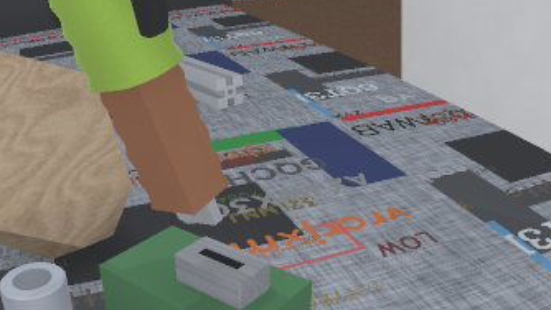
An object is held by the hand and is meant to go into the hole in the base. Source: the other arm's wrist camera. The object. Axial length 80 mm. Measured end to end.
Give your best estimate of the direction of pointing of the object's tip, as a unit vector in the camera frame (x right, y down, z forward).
[0.40, 0.85, 0.35]

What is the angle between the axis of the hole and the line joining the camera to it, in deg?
58.6

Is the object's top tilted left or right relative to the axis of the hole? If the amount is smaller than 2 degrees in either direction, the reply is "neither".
left

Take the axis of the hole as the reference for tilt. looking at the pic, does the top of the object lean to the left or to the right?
left

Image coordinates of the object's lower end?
(200, 219)

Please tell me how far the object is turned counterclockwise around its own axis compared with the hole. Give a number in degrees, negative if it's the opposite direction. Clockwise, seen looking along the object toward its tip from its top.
0.0

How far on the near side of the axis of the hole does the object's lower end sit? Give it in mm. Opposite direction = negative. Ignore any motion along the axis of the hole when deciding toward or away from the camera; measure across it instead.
1.3

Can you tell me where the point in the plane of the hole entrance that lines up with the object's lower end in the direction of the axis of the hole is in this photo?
(204, 262)

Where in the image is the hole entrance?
(221, 258)

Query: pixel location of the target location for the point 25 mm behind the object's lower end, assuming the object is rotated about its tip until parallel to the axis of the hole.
(193, 133)

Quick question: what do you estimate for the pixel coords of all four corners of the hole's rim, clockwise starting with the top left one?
(197, 252), (205, 248), (245, 264), (237, 269)

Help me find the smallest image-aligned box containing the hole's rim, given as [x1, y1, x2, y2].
[197, 248, 245, 269]

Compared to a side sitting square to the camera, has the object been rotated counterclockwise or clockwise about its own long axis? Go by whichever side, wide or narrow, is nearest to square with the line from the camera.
counterclockwise
